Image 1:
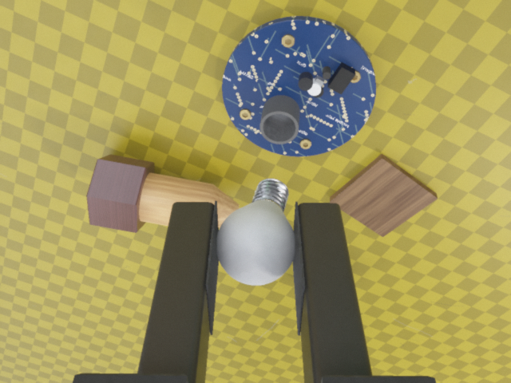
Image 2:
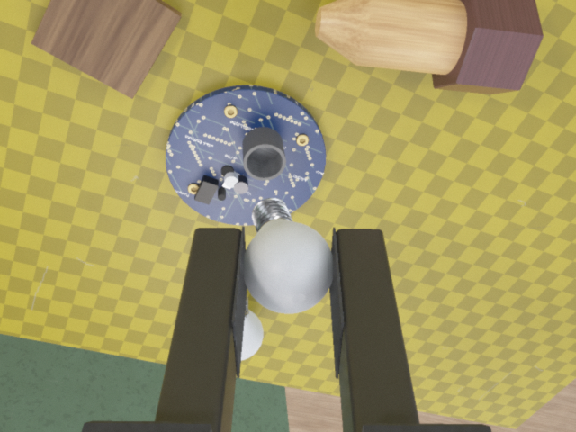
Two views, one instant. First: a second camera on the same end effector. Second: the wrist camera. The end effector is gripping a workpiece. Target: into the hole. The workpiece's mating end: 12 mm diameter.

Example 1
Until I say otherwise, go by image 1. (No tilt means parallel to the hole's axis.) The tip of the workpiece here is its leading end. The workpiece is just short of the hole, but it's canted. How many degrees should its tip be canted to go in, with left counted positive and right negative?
+7°

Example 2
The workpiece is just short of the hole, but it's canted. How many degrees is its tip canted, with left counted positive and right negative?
-7°

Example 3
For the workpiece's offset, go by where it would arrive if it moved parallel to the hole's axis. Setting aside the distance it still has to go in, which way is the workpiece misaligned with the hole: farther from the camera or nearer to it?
Farther

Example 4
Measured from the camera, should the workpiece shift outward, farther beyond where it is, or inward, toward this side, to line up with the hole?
Inward

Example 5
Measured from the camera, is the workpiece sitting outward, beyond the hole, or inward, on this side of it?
Outward

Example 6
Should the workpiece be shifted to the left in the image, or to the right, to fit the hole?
It should be shifted to the left.

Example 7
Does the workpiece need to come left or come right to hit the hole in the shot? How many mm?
Left, 0.7 mm

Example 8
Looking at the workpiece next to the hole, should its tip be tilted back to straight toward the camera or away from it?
Its tip should be tilted back away from the camera.
